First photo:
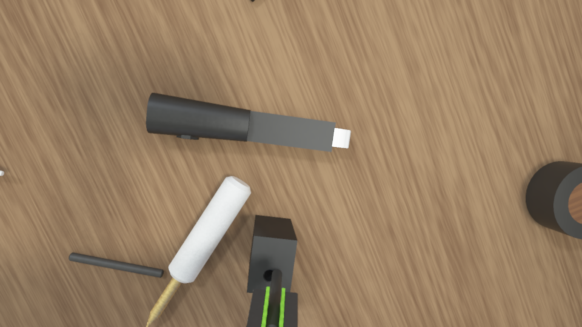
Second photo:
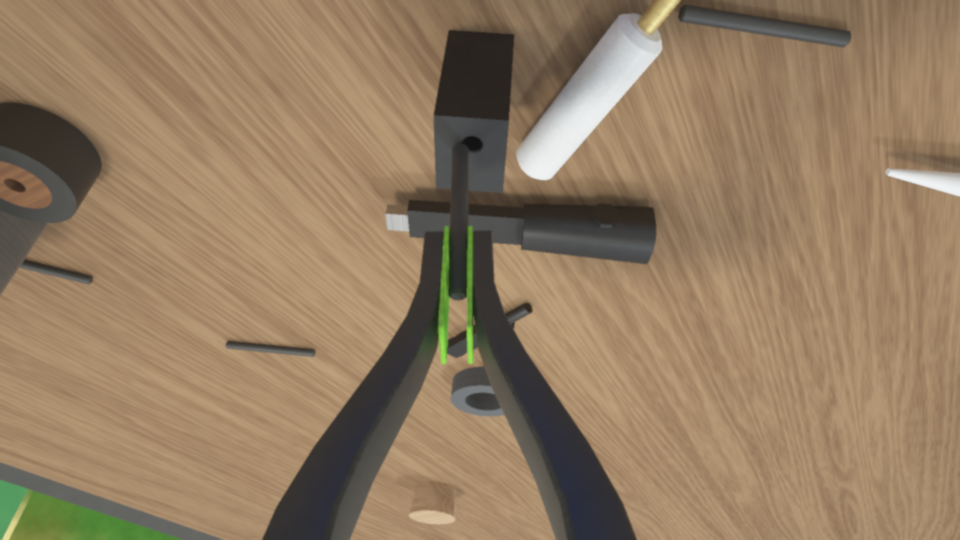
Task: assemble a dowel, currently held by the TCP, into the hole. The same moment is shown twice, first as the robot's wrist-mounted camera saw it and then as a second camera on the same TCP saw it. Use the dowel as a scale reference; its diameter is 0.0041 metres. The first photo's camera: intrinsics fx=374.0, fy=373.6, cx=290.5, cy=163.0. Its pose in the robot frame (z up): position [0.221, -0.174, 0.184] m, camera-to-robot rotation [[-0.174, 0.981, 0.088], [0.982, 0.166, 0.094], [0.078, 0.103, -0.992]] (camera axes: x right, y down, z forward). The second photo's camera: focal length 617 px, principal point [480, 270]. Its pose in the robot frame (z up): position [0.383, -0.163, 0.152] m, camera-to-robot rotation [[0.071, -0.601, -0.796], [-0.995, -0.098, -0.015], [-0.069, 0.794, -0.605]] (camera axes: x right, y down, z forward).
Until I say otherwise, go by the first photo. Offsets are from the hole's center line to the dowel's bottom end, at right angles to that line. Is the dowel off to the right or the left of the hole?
It's off to the right.

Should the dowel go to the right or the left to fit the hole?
It should go to the left.

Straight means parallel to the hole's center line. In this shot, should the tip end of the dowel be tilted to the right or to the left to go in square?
It should be tilted to the left.

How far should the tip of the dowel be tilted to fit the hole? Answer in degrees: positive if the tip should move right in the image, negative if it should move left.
-4°

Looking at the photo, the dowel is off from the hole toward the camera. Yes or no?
Yes
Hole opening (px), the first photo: [269, 275]
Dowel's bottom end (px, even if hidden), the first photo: [277, 273]
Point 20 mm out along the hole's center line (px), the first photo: [270, 298]
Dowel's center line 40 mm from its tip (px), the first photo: [272, 324]
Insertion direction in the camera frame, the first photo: [-0.08, -0.10, 0.99]
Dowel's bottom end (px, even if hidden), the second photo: [460, 148]
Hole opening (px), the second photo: [472, 144]
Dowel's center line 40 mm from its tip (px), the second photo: [458, 279]
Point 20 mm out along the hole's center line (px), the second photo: [465, 203]
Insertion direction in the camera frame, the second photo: [0.07, -0.79, 0.60]
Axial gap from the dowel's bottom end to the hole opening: 0.2 mm
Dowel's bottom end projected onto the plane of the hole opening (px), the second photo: [460, 148]
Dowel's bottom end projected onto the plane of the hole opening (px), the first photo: [277, 273]
